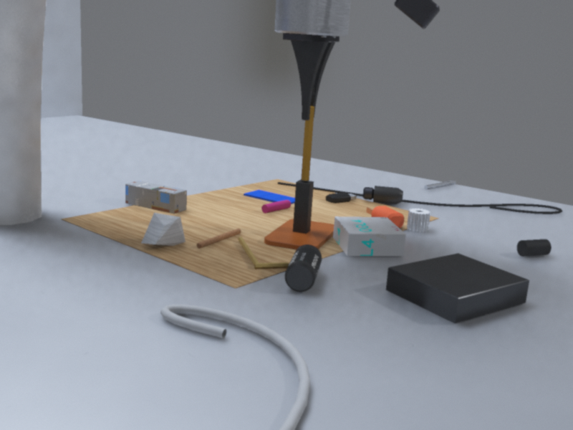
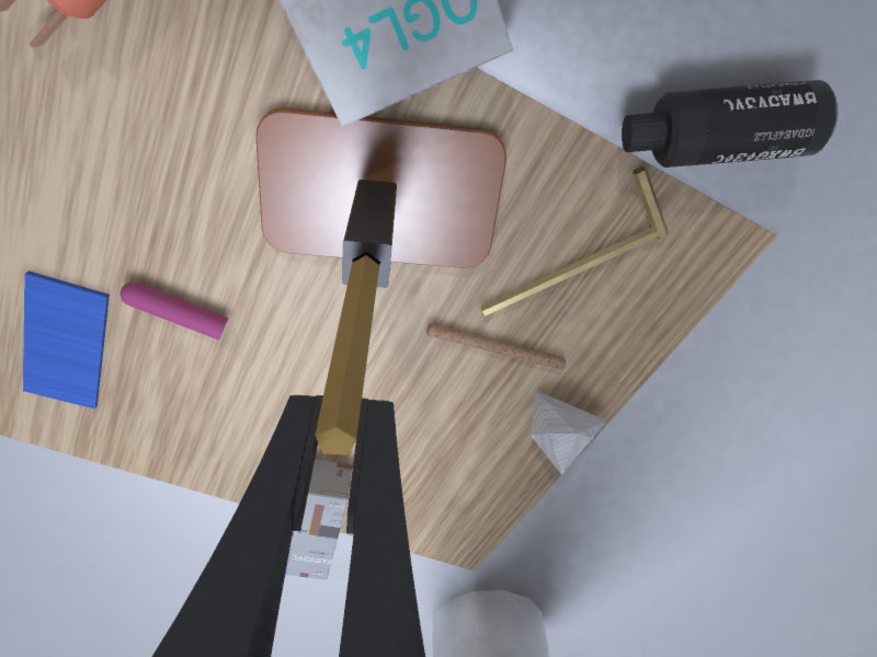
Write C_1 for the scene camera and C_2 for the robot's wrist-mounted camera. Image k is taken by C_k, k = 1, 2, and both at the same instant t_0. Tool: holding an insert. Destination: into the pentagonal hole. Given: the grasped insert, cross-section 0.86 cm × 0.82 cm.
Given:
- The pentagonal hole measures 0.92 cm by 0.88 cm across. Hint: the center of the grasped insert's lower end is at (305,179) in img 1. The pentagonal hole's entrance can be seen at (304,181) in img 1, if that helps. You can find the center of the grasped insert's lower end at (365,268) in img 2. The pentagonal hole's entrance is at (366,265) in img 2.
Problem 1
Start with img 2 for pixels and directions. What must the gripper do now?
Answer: It's lined up and straight, so guide it straight in.
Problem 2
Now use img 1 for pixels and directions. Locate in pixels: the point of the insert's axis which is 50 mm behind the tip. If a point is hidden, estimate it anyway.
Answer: (308,131)
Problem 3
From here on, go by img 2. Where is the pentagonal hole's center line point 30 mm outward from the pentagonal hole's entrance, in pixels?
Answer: (358,317)
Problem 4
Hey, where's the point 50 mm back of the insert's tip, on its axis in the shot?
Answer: (348,366)
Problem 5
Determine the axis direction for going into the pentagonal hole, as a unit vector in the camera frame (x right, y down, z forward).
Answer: [-0.03, -0.56, 0.83]
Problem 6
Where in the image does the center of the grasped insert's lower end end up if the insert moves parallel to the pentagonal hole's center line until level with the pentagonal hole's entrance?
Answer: (366,265)
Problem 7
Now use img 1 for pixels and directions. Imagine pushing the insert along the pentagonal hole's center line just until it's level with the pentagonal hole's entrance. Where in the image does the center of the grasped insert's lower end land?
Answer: (304,181)
